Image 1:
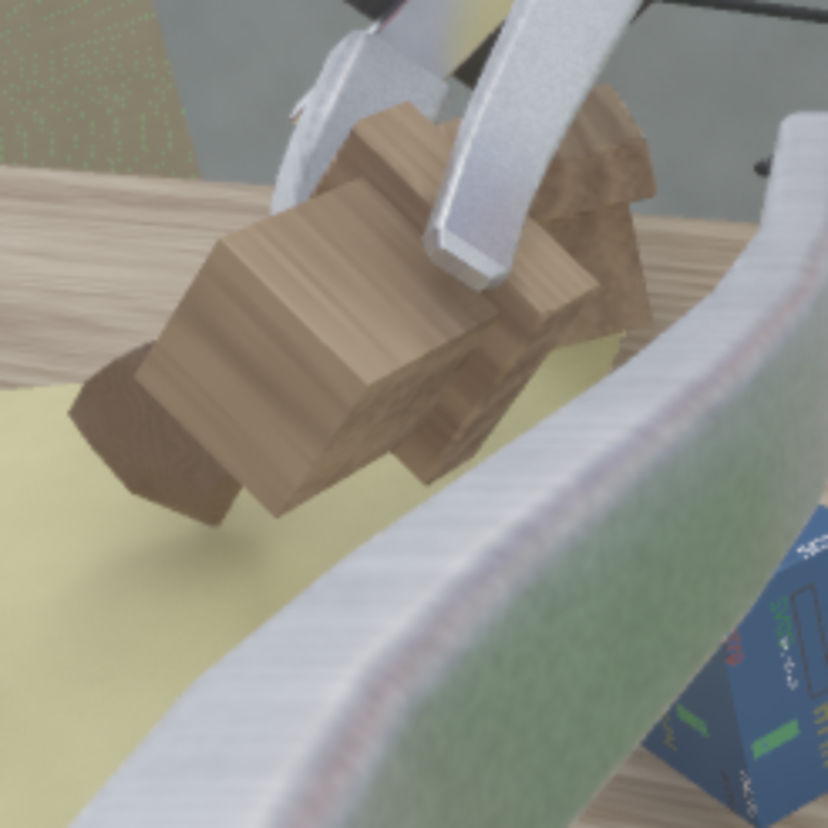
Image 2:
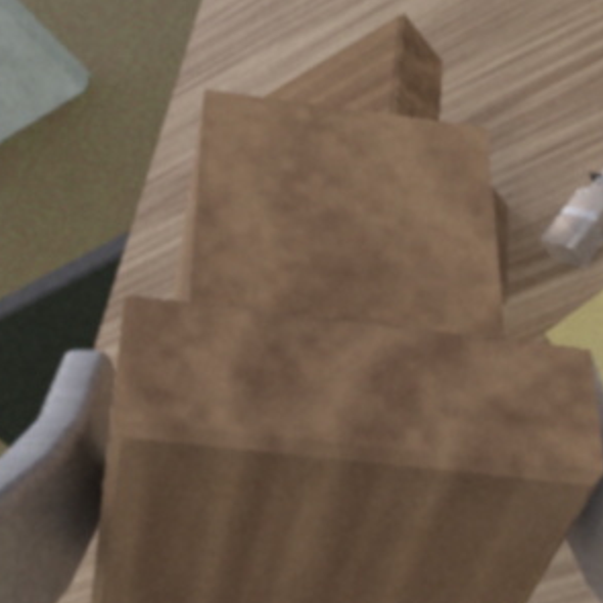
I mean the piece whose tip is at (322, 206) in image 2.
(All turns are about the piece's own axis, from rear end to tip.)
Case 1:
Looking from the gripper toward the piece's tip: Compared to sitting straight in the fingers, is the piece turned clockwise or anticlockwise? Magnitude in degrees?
10° clockwise
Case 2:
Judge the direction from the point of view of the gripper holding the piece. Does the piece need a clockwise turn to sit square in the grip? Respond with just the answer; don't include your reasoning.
no
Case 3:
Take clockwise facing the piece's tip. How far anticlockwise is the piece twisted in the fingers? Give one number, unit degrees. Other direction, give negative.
10
